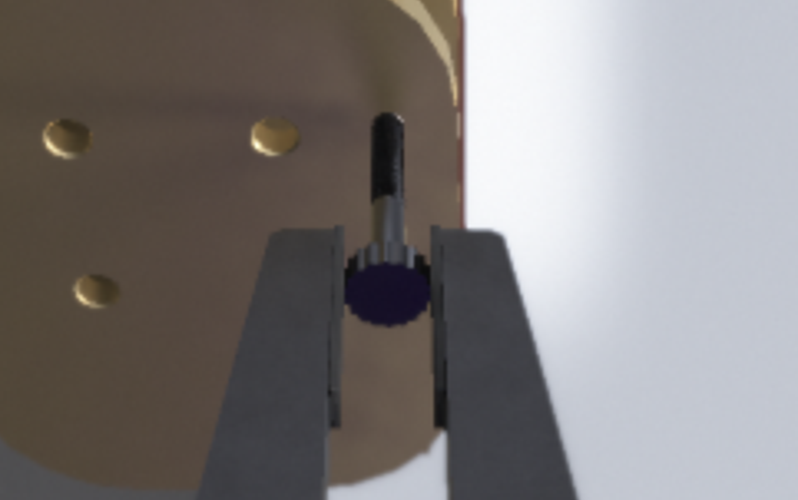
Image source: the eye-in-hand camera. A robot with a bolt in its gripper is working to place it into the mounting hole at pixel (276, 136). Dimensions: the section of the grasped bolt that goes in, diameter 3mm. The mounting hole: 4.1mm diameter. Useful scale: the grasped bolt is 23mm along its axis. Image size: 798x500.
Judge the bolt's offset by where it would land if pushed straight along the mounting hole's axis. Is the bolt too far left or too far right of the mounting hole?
right
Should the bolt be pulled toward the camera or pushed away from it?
pushed
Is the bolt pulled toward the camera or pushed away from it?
pulled
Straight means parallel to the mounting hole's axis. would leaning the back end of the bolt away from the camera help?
yes
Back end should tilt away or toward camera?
away
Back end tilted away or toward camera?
toward
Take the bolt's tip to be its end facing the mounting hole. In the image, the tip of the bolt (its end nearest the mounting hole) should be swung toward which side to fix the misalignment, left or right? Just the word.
right
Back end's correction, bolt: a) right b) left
b
